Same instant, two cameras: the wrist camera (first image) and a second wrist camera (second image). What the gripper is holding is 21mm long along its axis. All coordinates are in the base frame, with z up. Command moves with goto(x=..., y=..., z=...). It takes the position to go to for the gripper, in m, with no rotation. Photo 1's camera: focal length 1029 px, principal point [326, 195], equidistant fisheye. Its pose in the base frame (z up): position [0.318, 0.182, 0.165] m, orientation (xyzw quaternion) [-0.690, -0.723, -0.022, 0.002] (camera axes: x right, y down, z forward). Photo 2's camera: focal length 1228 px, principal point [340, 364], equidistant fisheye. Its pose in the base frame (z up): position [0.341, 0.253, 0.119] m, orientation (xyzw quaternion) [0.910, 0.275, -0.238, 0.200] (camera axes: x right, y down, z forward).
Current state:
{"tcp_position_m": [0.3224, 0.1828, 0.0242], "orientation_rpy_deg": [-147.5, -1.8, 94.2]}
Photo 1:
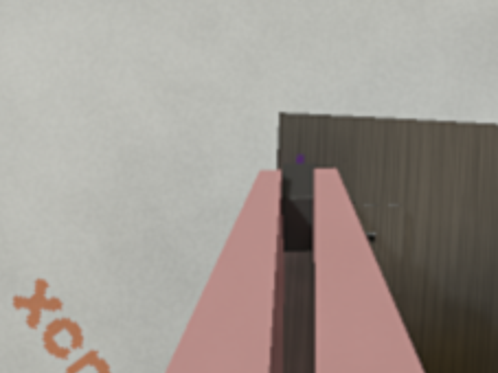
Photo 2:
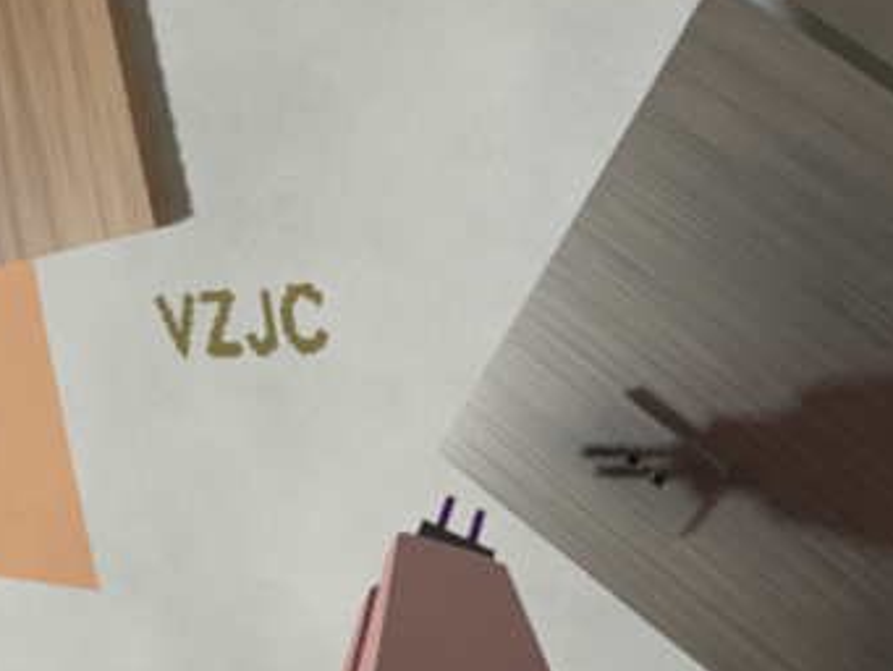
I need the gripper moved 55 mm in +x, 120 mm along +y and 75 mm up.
goto(x=0.3774, y=0.3028, z=0.0992)

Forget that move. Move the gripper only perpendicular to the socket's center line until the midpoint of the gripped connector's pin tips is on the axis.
goto(x=0.3347, y=0.1945, z=0.0242)
